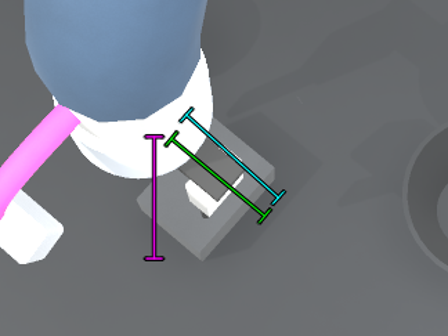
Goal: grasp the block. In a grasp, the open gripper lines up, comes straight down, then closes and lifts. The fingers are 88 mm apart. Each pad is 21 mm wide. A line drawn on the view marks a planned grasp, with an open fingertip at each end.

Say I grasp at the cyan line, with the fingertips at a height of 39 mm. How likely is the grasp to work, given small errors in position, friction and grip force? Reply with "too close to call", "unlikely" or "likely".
unlikely
